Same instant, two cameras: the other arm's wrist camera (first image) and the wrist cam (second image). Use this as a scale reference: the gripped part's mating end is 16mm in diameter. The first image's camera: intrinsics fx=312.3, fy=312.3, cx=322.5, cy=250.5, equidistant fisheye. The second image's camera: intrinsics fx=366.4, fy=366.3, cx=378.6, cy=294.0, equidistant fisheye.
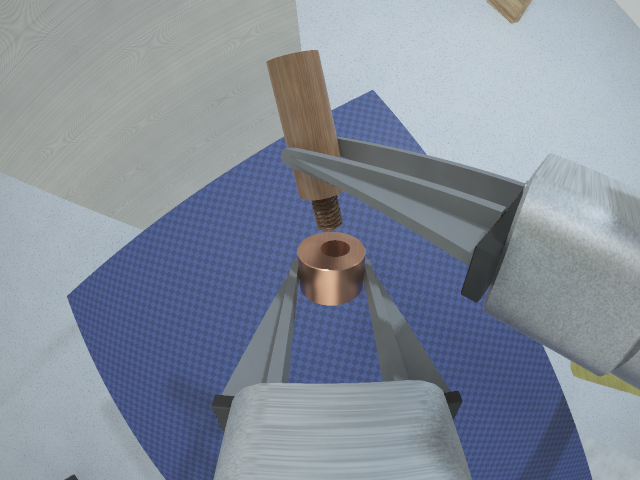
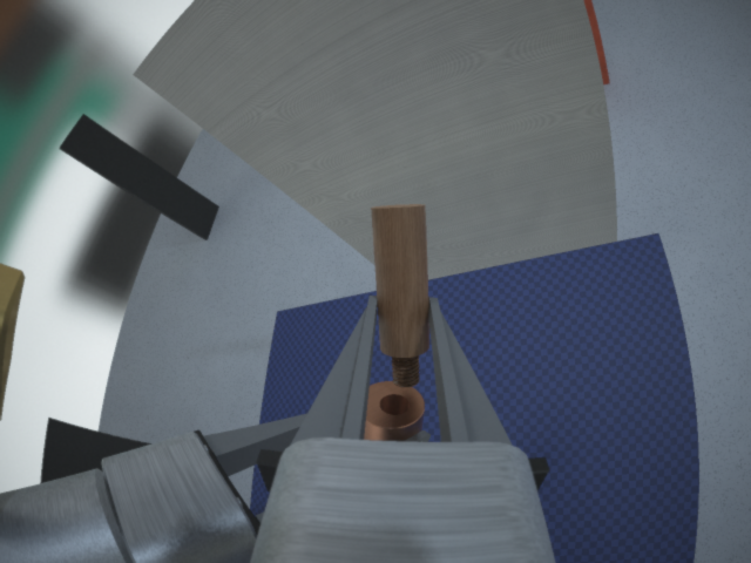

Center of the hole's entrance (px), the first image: (335, 248)
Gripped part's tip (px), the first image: (330, 225)
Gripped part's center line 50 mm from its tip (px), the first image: (312, 144)
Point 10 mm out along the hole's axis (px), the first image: (335, 233)
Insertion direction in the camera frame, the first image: [0.01, 0.82, 0.57]
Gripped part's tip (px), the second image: (406, 381)
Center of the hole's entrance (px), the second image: (394, 404)
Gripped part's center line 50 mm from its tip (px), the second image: (402, 299)
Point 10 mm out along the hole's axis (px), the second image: (395, 391)
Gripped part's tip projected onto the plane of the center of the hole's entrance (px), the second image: (405, 392)
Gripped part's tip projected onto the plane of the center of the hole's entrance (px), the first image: (330, 237)
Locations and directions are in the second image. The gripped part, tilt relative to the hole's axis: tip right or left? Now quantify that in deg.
Right, 5°
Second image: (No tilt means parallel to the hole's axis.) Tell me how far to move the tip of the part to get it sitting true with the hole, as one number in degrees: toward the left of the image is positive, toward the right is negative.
5°
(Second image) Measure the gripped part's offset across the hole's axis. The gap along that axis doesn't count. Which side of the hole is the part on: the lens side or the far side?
the far side
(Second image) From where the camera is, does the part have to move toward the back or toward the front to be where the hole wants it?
front
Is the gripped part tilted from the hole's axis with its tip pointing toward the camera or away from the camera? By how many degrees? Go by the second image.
Toward, 10°
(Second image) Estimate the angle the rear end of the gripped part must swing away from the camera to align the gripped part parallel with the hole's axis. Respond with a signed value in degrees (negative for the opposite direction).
-10
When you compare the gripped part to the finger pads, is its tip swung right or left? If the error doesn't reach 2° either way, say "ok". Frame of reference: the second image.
Right
